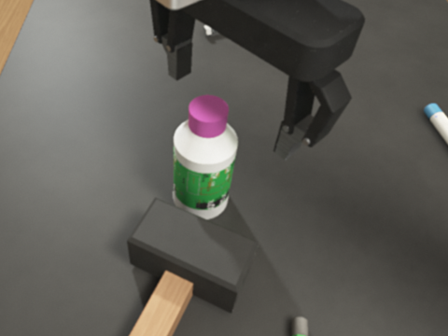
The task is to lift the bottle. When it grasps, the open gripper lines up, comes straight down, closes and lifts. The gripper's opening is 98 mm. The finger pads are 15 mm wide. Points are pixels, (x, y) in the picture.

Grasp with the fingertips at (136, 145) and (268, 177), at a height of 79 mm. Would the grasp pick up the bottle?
No.
